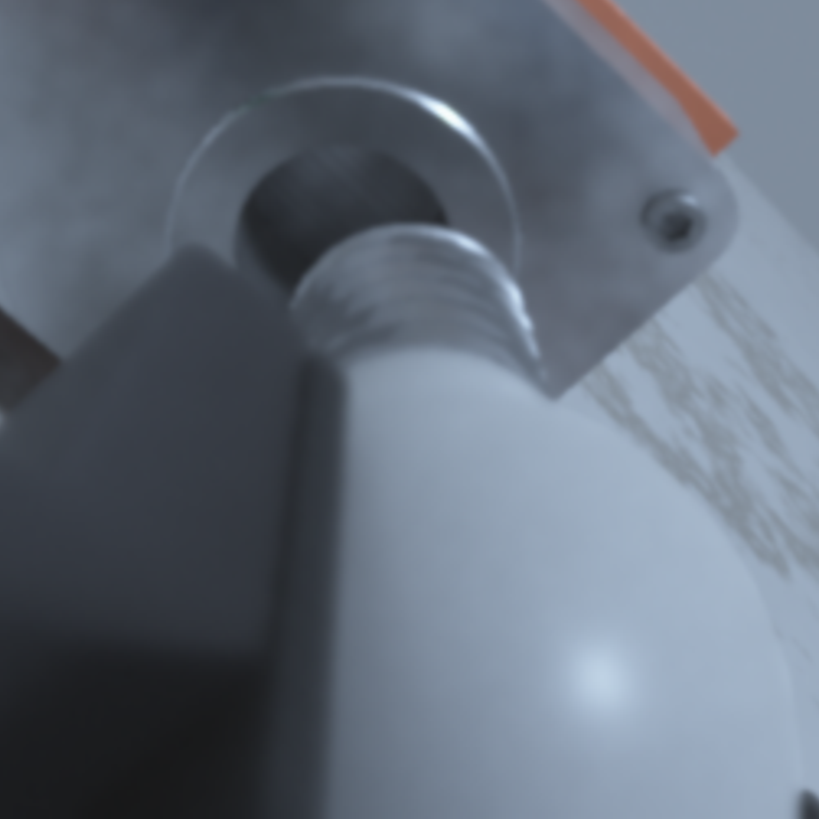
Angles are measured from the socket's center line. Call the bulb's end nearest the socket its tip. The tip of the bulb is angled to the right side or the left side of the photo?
It is angled to the left side.

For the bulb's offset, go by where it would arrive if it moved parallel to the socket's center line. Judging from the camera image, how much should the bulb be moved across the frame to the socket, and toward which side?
5.0 mm toward the left

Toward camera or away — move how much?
3.8 mm away from the camera.

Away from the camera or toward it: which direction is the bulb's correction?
Away from the camera.

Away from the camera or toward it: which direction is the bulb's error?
Toward the camera.

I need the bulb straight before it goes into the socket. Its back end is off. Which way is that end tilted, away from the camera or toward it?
Away from the camera.

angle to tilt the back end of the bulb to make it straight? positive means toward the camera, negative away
+4°

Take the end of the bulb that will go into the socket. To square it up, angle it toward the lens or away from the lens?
Away from the lens
